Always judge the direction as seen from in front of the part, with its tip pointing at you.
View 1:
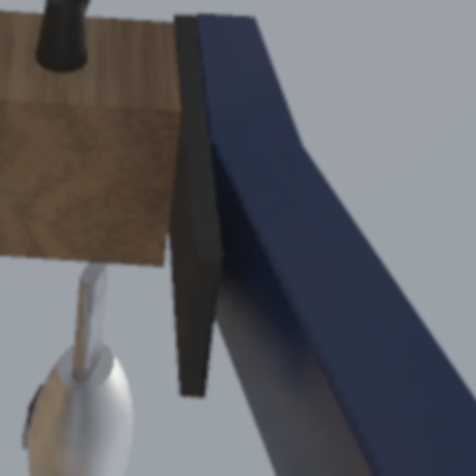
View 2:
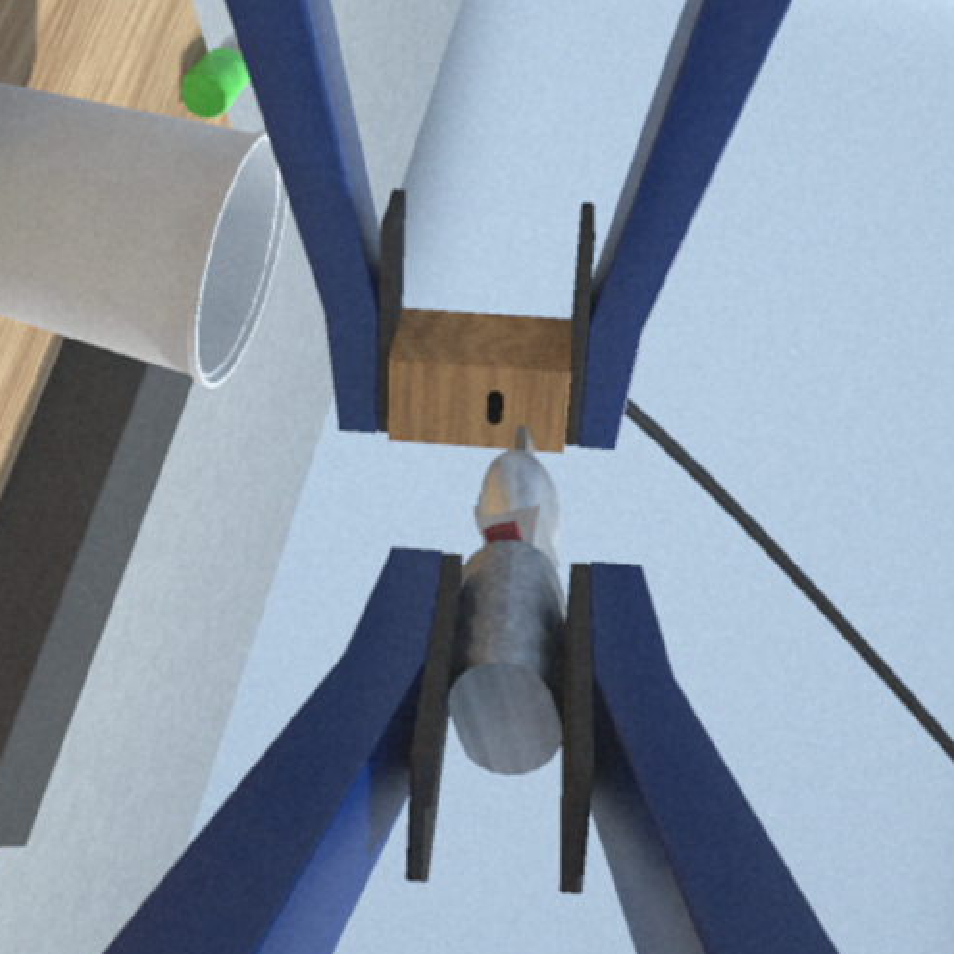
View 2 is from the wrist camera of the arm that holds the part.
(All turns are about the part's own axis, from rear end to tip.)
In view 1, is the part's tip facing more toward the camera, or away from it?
toward
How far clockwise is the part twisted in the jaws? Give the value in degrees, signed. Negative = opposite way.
19
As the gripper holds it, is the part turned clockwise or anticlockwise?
clockwise
